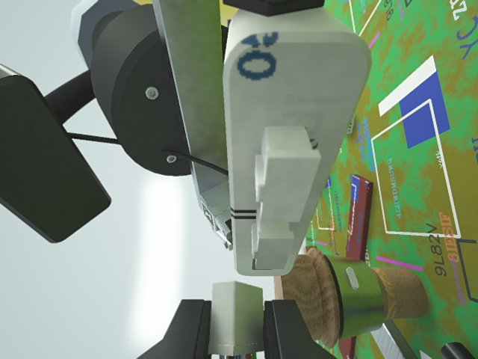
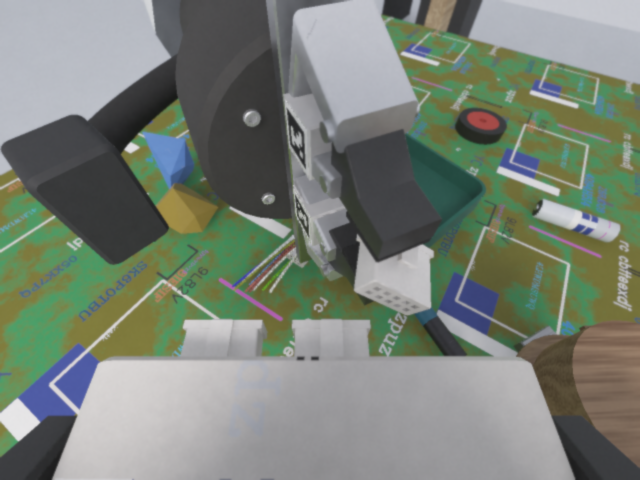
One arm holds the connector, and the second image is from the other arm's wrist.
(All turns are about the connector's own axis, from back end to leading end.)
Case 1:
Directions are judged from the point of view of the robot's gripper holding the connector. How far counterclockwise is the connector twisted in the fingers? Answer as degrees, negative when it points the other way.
31

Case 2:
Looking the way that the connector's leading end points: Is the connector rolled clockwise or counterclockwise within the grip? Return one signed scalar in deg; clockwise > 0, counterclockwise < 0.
-31
